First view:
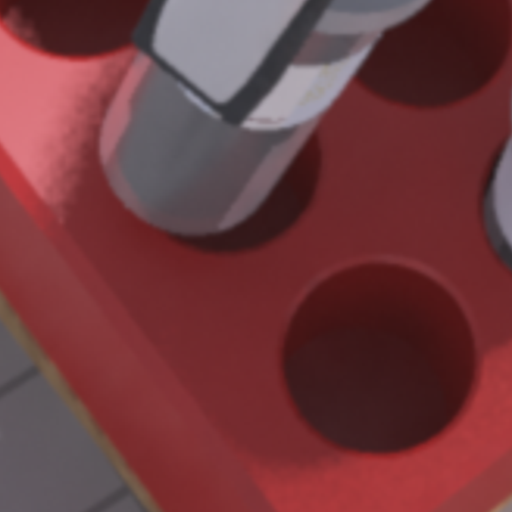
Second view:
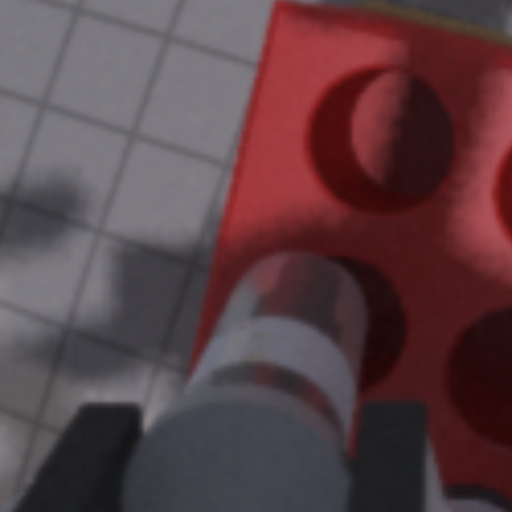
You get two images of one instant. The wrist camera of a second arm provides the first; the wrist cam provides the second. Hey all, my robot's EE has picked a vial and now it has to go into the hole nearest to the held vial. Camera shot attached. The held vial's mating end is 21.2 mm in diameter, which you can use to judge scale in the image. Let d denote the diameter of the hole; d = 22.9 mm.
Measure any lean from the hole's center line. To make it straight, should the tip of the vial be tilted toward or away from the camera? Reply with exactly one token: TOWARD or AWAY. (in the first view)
AWAY
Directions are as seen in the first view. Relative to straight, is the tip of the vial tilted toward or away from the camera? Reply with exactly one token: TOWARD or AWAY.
TOWARD
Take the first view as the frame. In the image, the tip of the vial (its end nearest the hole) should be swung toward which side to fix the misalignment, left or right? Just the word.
right
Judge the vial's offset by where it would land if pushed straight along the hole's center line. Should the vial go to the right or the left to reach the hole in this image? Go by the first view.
The right
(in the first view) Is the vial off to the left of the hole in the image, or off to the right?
It's off to the left.
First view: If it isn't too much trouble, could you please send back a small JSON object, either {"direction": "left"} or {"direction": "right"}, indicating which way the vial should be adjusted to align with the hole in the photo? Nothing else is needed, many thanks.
{"direction": "right"}
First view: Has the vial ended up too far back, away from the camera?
No
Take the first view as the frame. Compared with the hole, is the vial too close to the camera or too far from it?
Too close
